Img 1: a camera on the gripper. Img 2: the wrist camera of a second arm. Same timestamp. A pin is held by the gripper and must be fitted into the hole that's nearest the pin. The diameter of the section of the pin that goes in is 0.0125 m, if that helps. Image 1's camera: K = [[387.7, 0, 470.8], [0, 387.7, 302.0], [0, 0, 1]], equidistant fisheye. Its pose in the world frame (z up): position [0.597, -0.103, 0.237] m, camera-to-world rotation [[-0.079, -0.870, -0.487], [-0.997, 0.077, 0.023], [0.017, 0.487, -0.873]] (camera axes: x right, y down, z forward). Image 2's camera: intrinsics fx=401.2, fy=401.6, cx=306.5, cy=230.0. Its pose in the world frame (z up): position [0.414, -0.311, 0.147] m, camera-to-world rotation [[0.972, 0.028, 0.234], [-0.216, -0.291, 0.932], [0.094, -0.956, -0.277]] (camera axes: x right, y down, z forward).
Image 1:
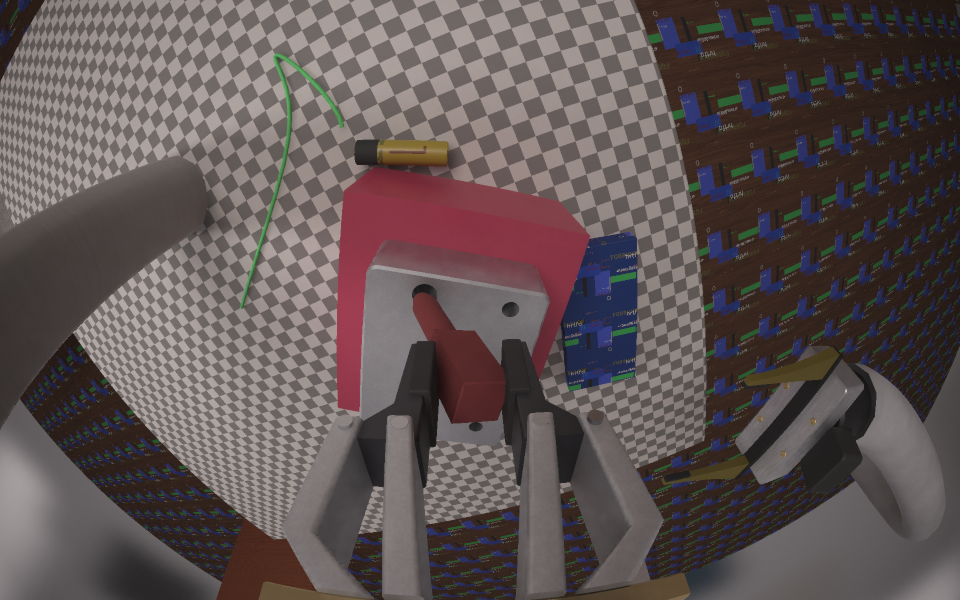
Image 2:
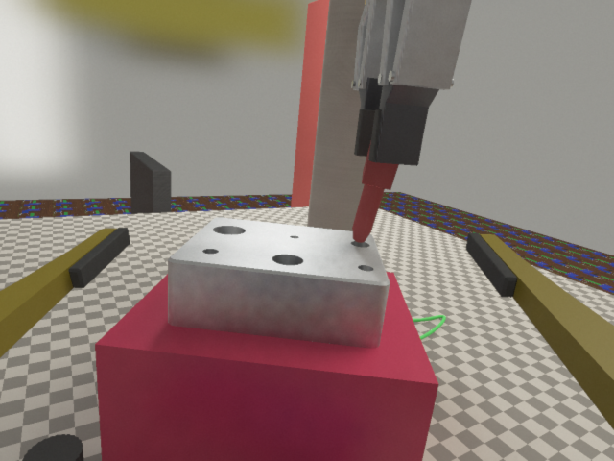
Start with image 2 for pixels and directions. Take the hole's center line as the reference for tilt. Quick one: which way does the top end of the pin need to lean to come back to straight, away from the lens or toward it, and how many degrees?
Away from the lens, 19°
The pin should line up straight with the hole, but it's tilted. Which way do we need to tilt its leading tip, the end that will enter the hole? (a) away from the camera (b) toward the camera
b
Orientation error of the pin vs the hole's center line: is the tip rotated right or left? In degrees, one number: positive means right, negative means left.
-7
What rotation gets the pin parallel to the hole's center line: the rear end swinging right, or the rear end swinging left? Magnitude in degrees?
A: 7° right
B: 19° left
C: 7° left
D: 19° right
C
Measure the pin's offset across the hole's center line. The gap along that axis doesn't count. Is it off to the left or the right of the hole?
left
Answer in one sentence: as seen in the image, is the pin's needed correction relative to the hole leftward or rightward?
Its needed correction is rightward.
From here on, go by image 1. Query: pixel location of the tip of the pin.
[421, 300]
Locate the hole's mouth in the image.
[424, 295]
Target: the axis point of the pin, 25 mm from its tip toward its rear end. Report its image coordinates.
[436, 325]
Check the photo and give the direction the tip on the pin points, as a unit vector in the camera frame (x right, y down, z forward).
[-0.35, -0.43, 0.83]
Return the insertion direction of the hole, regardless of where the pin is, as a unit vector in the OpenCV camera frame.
[-0.02, -0.49, 0.87]
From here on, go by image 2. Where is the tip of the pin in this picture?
[359, 238]
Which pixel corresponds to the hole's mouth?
[360, 244]
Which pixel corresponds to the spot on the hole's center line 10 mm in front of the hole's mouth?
[362, 229]
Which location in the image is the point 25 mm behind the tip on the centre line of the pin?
[368, 206]
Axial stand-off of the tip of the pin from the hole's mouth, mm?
3.3 mm
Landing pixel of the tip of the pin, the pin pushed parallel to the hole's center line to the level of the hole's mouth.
[358, 243]
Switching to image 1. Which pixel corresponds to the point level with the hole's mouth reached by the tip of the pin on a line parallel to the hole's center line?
[422, 297]
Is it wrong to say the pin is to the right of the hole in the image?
Yes
